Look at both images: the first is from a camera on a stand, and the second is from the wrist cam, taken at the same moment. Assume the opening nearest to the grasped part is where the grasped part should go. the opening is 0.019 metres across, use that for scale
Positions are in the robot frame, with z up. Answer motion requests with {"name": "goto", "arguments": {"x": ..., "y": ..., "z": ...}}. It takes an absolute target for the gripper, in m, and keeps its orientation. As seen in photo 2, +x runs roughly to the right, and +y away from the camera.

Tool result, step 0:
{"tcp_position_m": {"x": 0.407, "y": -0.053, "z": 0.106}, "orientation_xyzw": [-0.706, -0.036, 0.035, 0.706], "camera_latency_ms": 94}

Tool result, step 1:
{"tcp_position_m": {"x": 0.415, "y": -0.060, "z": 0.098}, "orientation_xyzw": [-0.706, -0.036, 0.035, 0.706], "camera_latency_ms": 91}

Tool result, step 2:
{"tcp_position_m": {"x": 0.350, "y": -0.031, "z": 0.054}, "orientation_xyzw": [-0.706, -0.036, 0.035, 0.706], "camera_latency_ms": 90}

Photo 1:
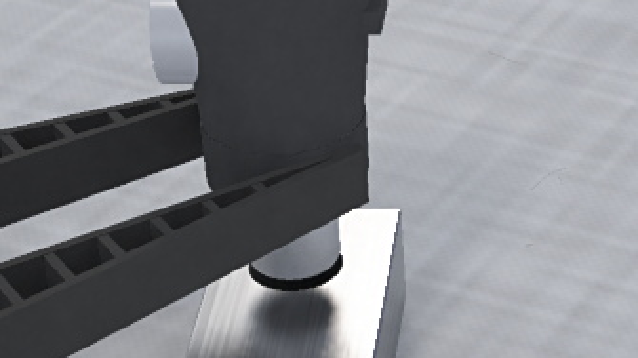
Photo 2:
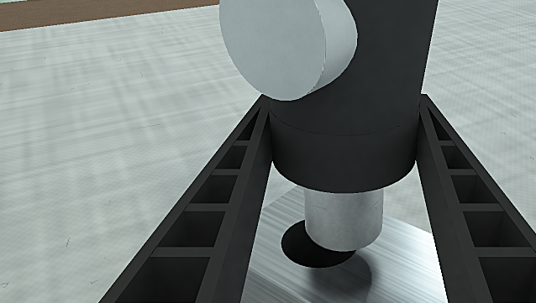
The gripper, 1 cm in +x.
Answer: {"name": "goto", "arguments": {"x": 0.360, "y": -0.031, "z": 0.054}}
